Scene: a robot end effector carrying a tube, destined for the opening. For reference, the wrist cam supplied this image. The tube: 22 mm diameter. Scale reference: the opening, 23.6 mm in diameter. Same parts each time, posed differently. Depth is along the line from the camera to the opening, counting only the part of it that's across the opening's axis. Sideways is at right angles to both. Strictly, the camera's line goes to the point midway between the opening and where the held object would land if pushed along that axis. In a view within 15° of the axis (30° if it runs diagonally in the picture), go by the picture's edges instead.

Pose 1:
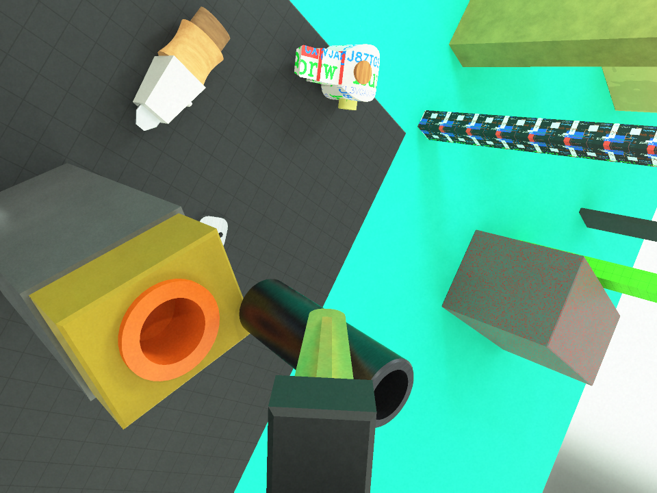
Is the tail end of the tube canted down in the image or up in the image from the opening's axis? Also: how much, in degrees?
down, 5°
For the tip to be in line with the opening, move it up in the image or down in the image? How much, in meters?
down, 0.0238 m
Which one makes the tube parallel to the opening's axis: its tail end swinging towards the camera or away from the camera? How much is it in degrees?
0°
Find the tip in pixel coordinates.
[265, 306]
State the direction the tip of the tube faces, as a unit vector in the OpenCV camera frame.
[-0.64, -0.31, 0.70]
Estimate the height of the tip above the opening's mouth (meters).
0.0047 m

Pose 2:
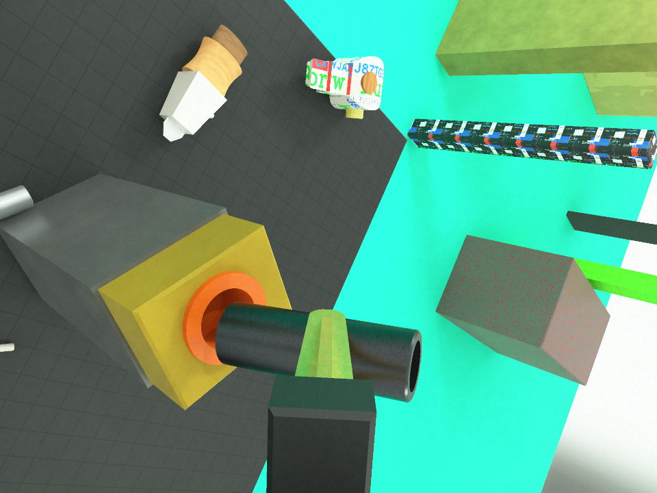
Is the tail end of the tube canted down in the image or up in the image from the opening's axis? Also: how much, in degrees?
up, 16°
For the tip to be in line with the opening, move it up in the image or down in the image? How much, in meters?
up, 0.0035 m
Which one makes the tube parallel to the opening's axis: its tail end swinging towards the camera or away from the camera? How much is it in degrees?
towards, 18°
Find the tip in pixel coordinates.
[232, 332]
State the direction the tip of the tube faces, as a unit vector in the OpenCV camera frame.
[-0.93, -0.10, 0.34]
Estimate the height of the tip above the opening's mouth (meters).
0.0105 m

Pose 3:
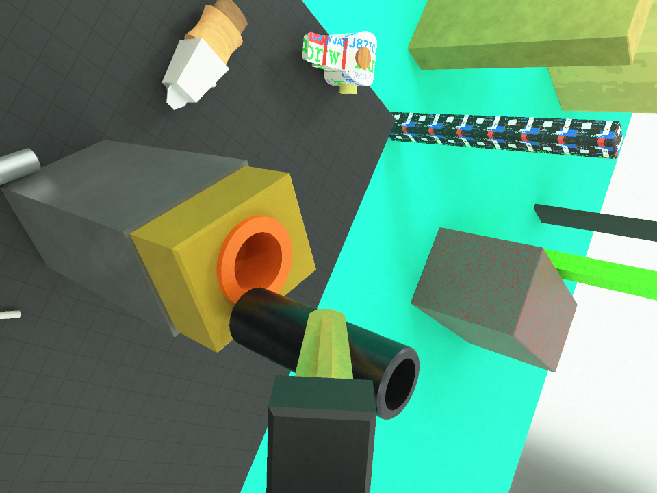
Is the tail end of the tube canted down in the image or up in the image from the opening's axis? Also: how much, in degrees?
down, 1°
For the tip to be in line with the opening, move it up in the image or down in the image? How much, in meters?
up, 0.0192 m
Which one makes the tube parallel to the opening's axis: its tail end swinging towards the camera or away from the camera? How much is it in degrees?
towards, 2°
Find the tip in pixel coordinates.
[253, 316]
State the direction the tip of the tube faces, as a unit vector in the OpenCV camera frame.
[-0.76, -0.22, 0.61]
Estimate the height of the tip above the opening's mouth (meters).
0.0066 m
